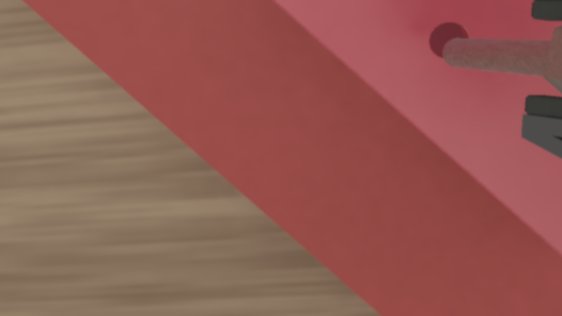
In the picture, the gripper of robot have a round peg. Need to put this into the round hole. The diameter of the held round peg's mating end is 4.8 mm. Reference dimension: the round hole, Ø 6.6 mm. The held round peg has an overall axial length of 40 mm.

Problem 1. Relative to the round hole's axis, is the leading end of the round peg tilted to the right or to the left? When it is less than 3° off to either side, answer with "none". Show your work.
Leading end at (457, 52)
20 mm back along its center line: (528, 57)
If it were straight, that would be at (504, 83)
The difference has a component of 22.4 px to the right
At about 7.98 px/mm, that's 22.4 / 7.98 = 2.8 mm
Its rear end leans asin(2.8 / 20) = 8° that way, so its leading end points to the left
Final answer: left

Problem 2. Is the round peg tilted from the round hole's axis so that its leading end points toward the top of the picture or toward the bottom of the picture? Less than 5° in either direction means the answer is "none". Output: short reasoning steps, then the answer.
Leading end at (457, 52)
20 mm back along its center line: (528, 57)
If it were straight, that would be at (504, 83)
The difference has a component of 26.2 px toward the top of the picture
At about 7.26 px/mm, that's 26.2 / 7.26 = 3.6 mm
Its rear end leans asin(3.6 / 20) = 10° that way, so its leading end points toward the bottom of the picture
Final answer: down

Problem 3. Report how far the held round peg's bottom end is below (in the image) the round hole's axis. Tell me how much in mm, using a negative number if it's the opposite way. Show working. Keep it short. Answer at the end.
Leading end at (457, 52), round hole at (449, 40)
Gap along the axis ≈ 11.5 mm
Pushed straight in, it lands at (436, 39)
Its miss has a component of 0.7 px toward the top of the picture
Scale that way ≈ 5.56 px/mm
Offset = 0.7 / 5.56 = 0.1 mm
Final answer: -0.1
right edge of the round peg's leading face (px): (472, 53)
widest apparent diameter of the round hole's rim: 40 px
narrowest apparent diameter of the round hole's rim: 36 px
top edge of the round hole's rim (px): (451, 22)
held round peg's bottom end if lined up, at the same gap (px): (471, 54)
